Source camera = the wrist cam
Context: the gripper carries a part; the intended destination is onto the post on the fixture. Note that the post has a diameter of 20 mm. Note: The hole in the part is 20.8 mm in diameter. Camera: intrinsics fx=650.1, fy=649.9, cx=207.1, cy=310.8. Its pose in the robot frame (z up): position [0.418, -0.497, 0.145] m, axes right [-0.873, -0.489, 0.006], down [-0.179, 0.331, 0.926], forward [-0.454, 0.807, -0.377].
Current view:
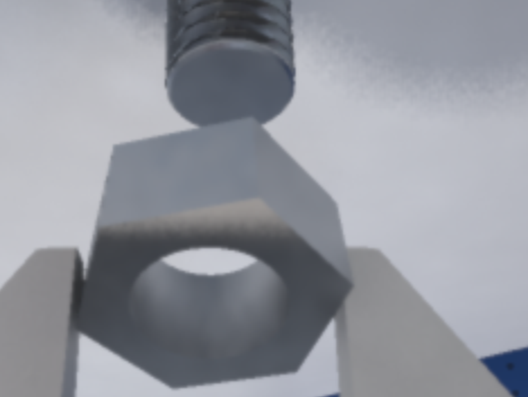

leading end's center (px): (209, 223)
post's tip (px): (230, 93)
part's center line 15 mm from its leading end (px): (209, 297)
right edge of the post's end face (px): (291, 92)
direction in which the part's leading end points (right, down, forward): [0.00, -0.73, 0.68]

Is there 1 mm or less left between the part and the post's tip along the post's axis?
no
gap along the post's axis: 19 mm
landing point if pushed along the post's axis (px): (208, 119)

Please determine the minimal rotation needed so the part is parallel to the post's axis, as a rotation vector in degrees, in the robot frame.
[-18, -11, 0]

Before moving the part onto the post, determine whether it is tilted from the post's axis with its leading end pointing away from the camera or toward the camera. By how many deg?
away, 20.7°

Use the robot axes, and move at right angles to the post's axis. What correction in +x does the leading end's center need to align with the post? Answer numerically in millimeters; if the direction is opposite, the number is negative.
0

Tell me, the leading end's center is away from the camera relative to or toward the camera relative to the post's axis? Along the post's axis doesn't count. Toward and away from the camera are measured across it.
away

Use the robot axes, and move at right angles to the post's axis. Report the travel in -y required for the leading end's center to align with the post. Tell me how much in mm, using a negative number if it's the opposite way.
7

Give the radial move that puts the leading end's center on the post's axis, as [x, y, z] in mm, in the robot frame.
[0.0, -6.7, 0.0]

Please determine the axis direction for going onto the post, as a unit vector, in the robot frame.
[0.00, 0.00, -1.00]
